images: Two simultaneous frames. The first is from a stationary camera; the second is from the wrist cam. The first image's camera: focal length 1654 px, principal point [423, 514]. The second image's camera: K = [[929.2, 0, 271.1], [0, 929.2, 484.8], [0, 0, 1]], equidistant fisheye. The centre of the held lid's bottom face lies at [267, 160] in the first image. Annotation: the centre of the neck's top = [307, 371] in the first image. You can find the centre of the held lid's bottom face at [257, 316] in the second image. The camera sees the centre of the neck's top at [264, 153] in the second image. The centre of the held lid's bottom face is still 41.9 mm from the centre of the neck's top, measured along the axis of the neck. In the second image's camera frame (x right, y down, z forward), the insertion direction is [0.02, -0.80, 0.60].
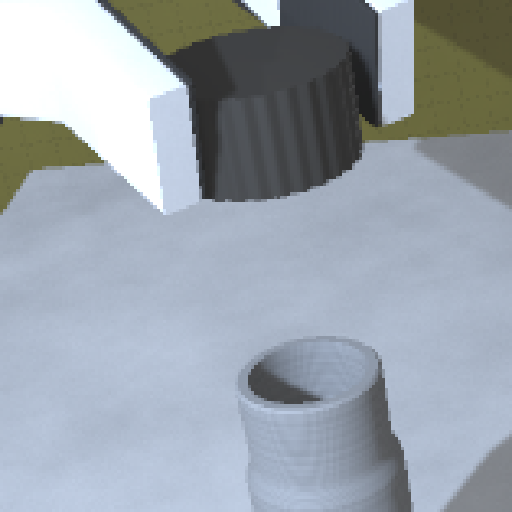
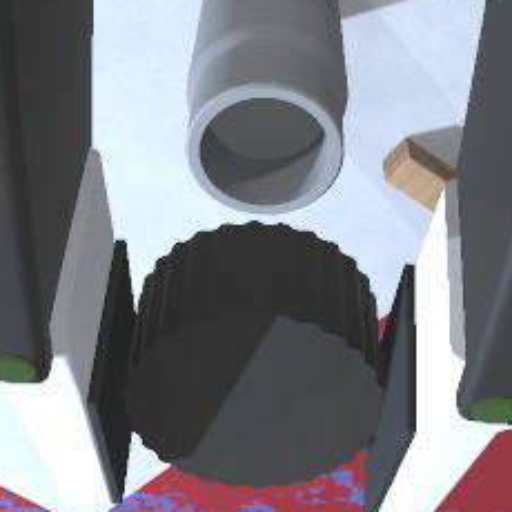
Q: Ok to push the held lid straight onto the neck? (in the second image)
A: Yes. It's lined up and straight, so slide it straight on.
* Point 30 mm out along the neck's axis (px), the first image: [280, 223]
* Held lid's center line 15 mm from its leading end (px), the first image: [251, 75]
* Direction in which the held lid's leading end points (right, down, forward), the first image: [0.12, 0.81, 0.57]
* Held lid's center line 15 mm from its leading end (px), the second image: [254, 395]
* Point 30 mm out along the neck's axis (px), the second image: [260, 262]
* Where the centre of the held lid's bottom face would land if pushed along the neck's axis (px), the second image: [264, 153]
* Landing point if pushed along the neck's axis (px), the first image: [307, 371]
